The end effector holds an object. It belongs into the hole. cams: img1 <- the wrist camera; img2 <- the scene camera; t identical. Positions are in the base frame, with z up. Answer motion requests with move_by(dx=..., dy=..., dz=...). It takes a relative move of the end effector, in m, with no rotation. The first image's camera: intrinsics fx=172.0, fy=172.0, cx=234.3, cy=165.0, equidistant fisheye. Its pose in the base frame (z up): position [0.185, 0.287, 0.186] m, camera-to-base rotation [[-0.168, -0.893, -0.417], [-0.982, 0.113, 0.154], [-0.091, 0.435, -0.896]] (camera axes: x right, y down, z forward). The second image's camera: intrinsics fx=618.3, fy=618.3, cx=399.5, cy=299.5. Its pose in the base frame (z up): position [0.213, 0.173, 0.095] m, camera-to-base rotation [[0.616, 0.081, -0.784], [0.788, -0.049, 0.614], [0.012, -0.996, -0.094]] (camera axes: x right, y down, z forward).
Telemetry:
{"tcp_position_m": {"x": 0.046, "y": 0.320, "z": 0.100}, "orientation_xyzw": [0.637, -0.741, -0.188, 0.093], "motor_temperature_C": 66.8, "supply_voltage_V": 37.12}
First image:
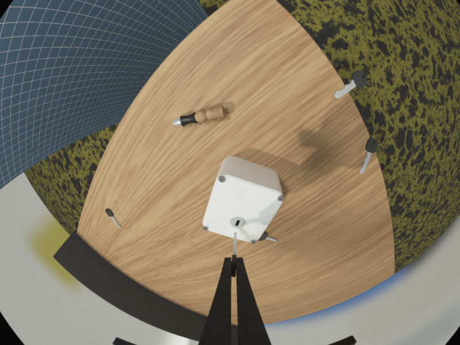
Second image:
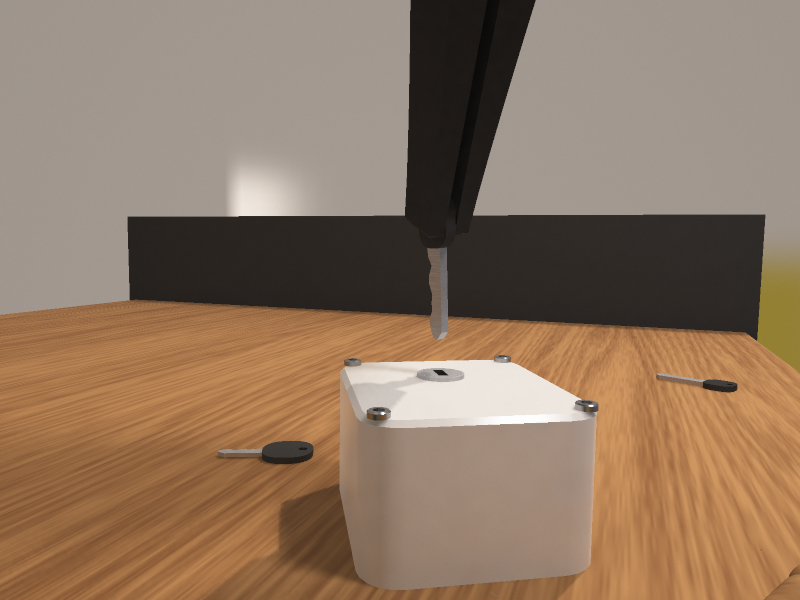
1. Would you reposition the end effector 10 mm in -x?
move_by(dx=-0.010, dy=0.000, dz=0.000)
